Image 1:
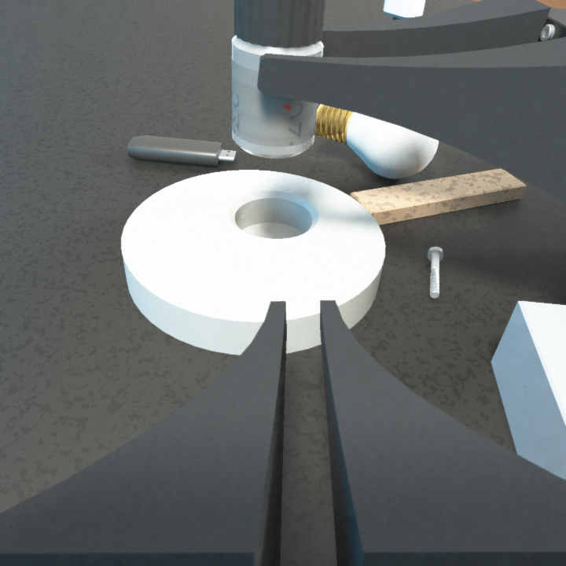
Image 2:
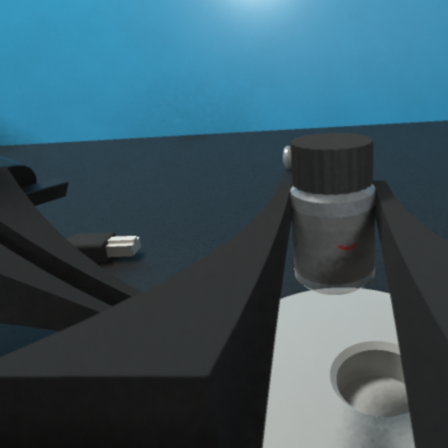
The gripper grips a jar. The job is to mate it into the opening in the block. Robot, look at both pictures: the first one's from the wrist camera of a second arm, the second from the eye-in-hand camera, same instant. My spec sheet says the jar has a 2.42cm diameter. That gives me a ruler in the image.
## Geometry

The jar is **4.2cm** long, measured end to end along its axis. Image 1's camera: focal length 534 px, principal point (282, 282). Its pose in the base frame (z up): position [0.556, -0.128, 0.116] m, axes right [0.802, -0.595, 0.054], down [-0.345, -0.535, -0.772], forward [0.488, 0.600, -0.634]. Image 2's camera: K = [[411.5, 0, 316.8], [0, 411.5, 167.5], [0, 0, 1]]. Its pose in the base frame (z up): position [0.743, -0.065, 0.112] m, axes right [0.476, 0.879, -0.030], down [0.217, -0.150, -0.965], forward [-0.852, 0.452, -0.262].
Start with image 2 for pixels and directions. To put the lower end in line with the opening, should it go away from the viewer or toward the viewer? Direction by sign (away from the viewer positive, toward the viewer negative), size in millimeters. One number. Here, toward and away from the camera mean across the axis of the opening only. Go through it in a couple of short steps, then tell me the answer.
Image 2: lower end at (334, 276), opening at (380, 374)
Image 1: lower end at (272, 142), opening at (273, 213)
Let g be the gap along the axis, d the offset away from image 2's camera, and s the offset to the right in image 2
s ≈ -13.9 mm
In image 2 it looks 25.6 mm out along the axis: 0.75 g + 0.66 d + 0.04 s = 25.6
In image 1 it looks -1.3 mm across the axis (right is positive): -1.0 d - 0.06 s = -1.3
Solving: g = 33.0 mm, d = 2.1 mm
Answer: -2.1
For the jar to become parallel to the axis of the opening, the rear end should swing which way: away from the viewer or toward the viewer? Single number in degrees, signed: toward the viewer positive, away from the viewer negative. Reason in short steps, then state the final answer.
Lower end at (334, 276)
30 mm back along its center line: (332, 182)
If it were straight, that would be at (332, 182)
The difference has a component of 0.1 px toward the viewer
At about 1.06 px/mm, that's 0.1 / 1.06 = 0.1 mm
Its rear end leans asin(0.1 / 30) = 0° that way
Answer: 0
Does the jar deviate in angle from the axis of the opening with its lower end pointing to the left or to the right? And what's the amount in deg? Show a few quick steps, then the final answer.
Lower end at (334, 276)
30 mm back along its center line: (332, 182)
If it were straight, that would be at (332, 182)
The difference has a component of 0.3 px to the left
At about 3.51 px/mm, that's 0.3 / 3.51 = 0.1 mm
Its rear end leans asin(0.1 / 30) = 0° that way
Answer: 0 degrees
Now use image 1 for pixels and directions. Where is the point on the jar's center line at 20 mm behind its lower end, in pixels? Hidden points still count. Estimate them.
(276, 74)
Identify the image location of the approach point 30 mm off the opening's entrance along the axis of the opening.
(277, 133)
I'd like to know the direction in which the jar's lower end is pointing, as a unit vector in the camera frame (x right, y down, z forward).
[-0.06, 0.77, 0.64]
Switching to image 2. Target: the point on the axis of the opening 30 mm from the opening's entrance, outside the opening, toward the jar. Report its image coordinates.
(381, 290)
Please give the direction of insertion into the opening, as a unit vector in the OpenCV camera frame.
[0.03, 0.96, 0.26]
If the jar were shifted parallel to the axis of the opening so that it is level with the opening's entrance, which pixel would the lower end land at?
(336, 367)
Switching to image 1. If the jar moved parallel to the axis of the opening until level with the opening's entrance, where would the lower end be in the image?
(268, 235)
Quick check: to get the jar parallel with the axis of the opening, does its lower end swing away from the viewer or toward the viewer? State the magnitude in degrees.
0 degrees
